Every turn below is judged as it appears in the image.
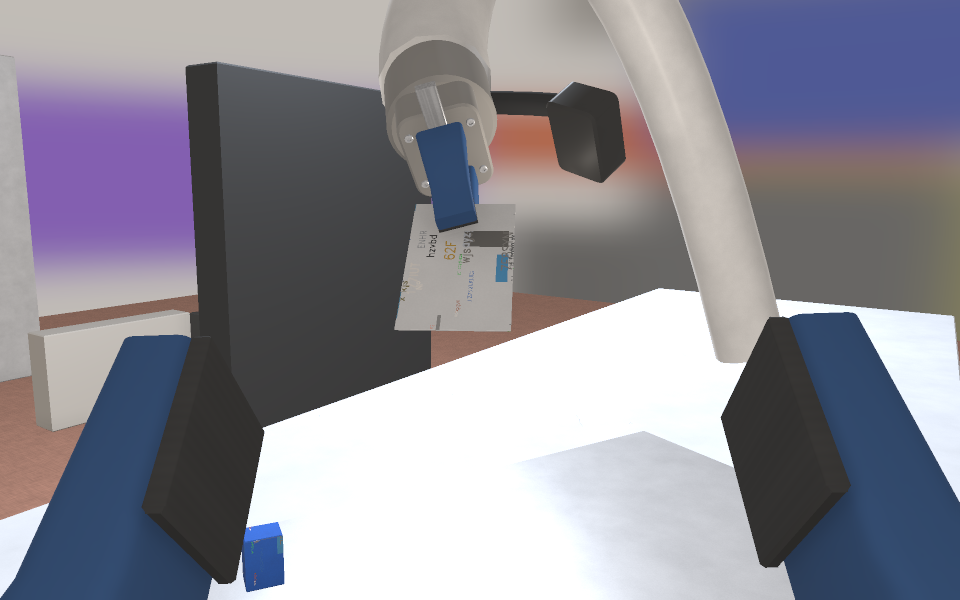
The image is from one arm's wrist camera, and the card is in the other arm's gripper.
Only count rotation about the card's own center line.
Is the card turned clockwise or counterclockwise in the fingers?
clockwise

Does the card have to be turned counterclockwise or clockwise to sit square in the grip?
counterclockwise
